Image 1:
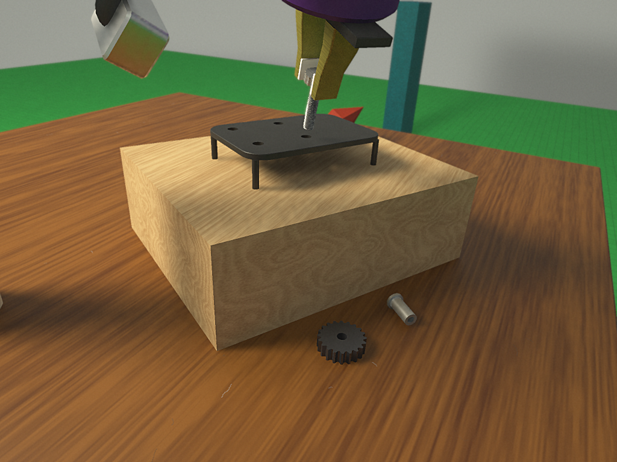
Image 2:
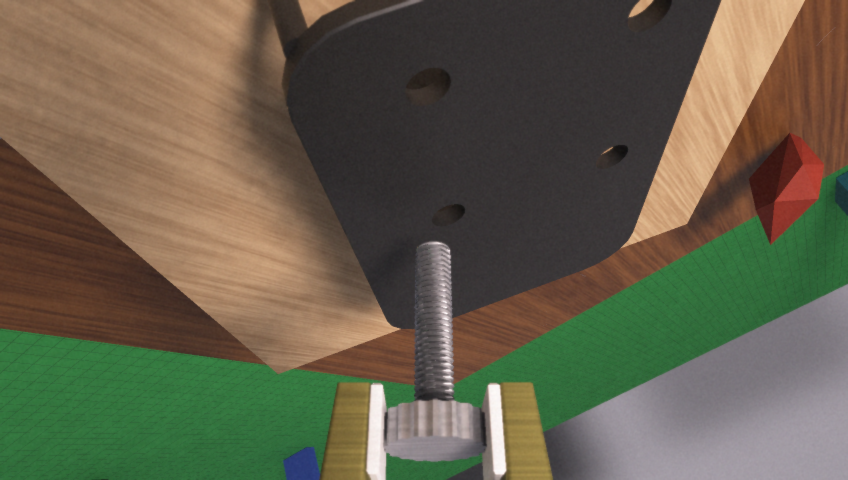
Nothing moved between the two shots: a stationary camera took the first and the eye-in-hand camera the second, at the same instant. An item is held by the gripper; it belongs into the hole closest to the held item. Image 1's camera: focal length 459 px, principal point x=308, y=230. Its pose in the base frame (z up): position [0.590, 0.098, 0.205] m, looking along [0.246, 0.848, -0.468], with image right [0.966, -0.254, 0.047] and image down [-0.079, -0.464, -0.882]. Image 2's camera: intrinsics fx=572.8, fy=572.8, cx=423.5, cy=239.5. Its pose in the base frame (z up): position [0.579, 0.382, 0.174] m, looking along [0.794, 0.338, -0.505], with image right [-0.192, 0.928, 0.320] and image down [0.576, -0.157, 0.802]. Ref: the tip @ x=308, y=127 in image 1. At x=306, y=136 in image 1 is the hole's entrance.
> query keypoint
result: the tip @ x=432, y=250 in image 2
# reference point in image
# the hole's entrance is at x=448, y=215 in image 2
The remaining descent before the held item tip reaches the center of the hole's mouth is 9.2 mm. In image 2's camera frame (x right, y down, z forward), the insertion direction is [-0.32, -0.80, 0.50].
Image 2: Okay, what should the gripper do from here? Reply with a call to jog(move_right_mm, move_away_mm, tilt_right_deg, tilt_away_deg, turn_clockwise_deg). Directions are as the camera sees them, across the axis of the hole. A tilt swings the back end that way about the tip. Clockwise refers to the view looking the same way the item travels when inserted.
jog(6.5, 4.0, 18, 6, 0)
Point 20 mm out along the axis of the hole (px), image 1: x=307, y=110
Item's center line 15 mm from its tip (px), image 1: x=311, y=110
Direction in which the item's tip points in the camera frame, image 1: [-0.17, 0.69, 0.70]
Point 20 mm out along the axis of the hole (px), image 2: x=479, y=286
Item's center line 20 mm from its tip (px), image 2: x=433, y=332
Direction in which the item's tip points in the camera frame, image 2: [0.00, -0.83, 0.55]
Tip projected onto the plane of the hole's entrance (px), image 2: x=419, y=217
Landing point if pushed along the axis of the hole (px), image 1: x=307, y=139
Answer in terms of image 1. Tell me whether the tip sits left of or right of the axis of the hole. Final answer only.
Right
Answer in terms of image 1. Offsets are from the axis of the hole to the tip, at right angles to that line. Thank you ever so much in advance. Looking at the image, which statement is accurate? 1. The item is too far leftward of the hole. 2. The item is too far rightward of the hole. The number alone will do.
2
